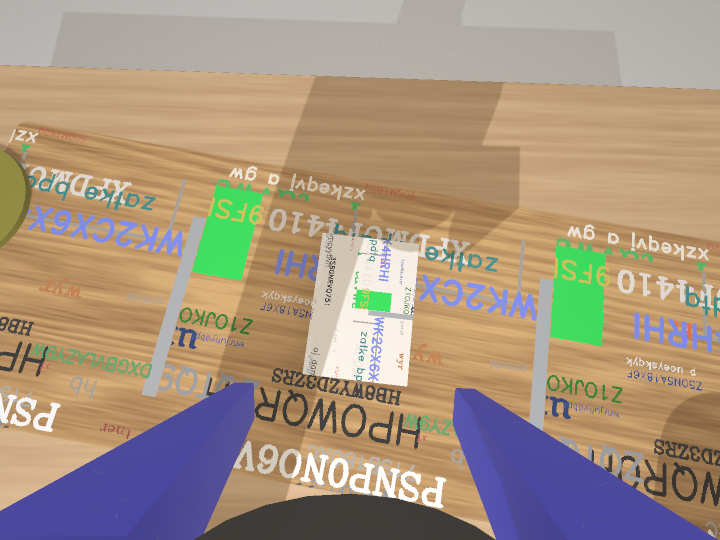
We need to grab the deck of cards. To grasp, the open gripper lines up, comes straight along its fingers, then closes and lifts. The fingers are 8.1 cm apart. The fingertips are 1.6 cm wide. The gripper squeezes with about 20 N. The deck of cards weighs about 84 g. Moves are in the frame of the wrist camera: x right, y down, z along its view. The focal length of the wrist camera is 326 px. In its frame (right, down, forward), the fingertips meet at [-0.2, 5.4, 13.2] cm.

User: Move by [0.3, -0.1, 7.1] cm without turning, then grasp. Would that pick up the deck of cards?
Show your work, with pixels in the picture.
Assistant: Open fingertips: [296, 353] and [426, 356]
Their height above the table: 1.7 cm
Way in: clear.
The fingers overlap it by 0.5 cm from their tips.
Width at the pads: 6.4 cm
Once gripped, the pads press on it about 5° from head-on.
Weight: about 84 g
Center of mass: [362, 307]
The pads can hold that.
Answer: Yes.

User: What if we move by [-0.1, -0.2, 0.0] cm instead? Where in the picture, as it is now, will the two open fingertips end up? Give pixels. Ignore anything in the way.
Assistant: [250, 396] and [450, 401]
